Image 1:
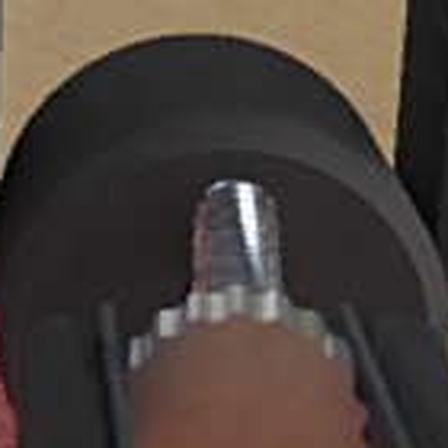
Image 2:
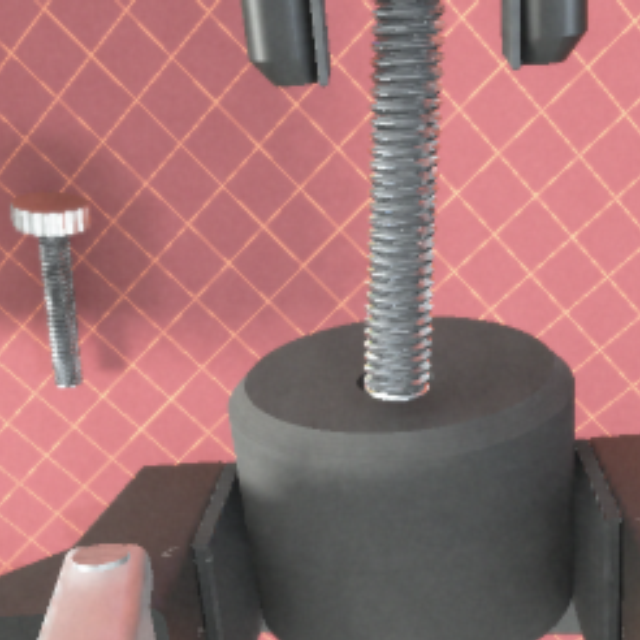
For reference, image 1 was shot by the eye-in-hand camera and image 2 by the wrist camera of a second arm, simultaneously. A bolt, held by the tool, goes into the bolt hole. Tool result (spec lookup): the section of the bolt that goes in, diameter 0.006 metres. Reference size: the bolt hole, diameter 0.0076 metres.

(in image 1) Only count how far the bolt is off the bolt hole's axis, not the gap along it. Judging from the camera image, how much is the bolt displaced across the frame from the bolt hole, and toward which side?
2 mm toward the right
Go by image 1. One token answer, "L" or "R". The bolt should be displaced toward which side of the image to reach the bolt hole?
L
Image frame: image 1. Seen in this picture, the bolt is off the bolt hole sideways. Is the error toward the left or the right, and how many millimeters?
Toward the right, 2 mm
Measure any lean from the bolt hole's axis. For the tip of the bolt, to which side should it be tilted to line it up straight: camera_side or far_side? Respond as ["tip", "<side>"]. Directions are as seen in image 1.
["tip", "camera_side"]
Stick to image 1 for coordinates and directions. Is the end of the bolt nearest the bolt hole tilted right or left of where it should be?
right
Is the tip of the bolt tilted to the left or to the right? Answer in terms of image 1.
The tip is tilted to the right.
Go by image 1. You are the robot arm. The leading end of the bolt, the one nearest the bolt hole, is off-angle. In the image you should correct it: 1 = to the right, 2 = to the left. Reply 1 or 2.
2
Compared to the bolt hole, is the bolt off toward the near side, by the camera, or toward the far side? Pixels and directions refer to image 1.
Toward the near side, 8 mm.
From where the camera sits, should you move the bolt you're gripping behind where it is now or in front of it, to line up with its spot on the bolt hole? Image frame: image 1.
Behind
